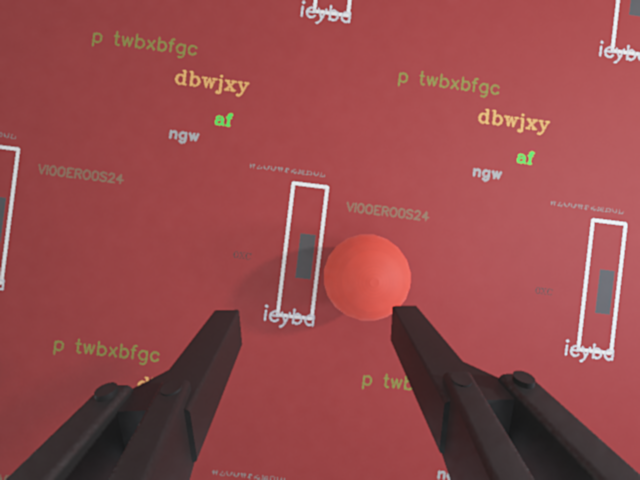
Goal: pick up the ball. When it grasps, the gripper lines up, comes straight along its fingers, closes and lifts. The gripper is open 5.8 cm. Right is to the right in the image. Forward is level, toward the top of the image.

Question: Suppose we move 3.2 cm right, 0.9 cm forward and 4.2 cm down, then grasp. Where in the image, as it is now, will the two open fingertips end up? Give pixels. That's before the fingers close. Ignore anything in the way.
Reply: [322, 288] and [431, 285]

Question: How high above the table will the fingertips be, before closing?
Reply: 5.2 cm

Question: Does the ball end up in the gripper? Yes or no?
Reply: No

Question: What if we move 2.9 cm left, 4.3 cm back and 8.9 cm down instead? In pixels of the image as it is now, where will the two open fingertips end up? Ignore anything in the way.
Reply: [229, 353] and [315, 350]

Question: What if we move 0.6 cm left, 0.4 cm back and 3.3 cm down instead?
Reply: [245, 316] and [362, 313]

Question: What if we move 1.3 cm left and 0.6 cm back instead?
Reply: [208, 344] and [359, 340]

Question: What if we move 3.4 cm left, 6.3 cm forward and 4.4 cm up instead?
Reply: [50, 114] and [295, 110]

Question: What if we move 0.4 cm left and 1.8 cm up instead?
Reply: [214, 344] and [393, 339]

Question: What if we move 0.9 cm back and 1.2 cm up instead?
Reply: [232, 363] and [400, 358]

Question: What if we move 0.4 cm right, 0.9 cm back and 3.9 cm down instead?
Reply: [267, 323] and [380, 320]

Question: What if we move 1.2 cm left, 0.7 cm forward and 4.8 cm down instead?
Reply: [239, 289] and [346, 286]
